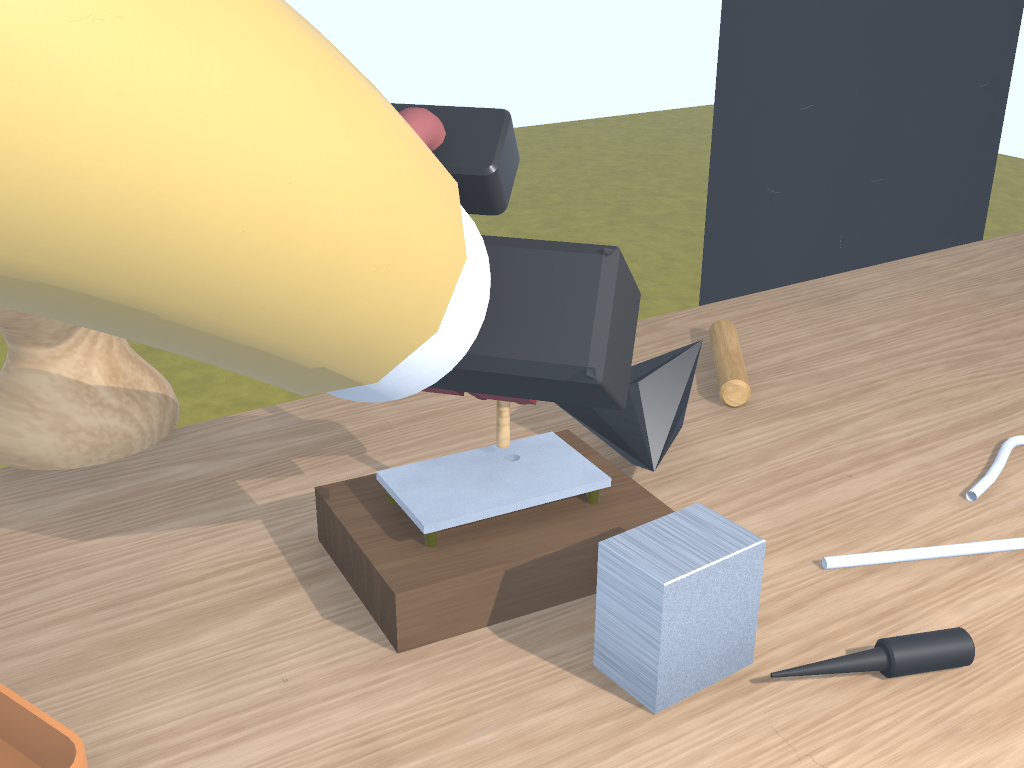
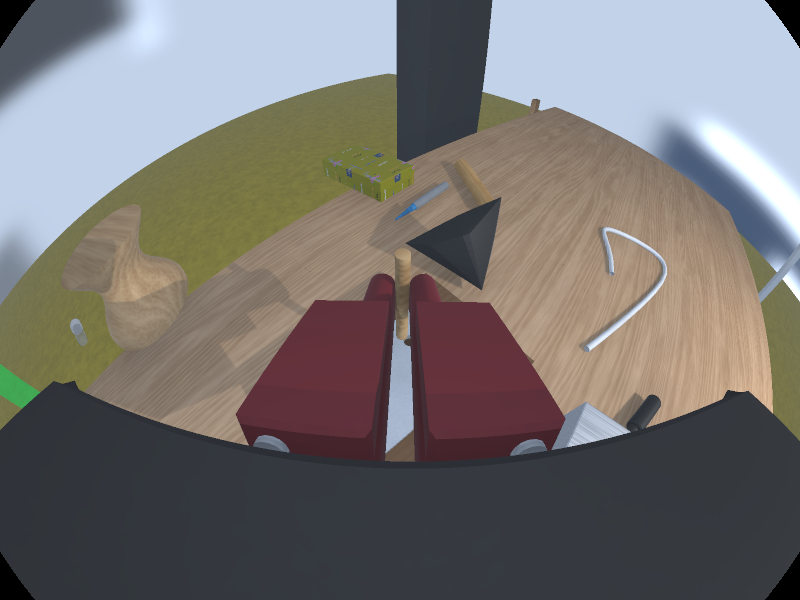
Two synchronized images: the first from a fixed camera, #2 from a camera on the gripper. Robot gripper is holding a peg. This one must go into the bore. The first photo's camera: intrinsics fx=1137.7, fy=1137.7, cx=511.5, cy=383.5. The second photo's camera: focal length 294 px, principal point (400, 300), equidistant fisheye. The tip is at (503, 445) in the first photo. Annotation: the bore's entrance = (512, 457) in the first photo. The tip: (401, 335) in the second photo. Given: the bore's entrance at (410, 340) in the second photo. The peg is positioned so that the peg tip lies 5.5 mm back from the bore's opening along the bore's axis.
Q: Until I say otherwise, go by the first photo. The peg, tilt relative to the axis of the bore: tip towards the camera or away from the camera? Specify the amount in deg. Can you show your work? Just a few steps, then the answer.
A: If it were straight, the peg would be seen about 63° from end-on
It's seen about 63° from end-on
Its tail end leans 63 - 63 = 0°
Final answer: 0°
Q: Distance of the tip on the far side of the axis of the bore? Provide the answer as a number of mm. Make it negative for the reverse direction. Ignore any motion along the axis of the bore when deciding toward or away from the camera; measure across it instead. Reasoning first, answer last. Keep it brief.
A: The first photo: tip at (503, 445), bore at (512, 457)
The second photo: tip at (401, 335), bore at (410, 340)
Let g be the gap along the axis, d the offset away from the first photo's camera, and s the offset to the right in the first photo
s ≈ -4.3 mm
In the first photo it looks 5.5 mm out along the axis: 0.89 g + 0.46 d = 5.5
In the second photo it looks 2.7 mm out along the axis: 0.49 g + 0.83 d + 0.28 s = 2.7
Solving: g = 5.4 mm, d = 1.5 mm
Final answer: 1.5
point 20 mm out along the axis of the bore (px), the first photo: (512, 417)
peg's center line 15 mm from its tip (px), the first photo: (503, 415)
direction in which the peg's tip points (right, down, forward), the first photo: [-0.01, 0.92, 0.40]
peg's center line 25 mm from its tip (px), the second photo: (402, 308)
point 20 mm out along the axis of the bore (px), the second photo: (411, 321)
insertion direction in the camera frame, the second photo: [0.00, 0.60, 0.80]
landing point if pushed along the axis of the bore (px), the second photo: (401, 339)
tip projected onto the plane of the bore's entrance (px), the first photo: (503, 456)
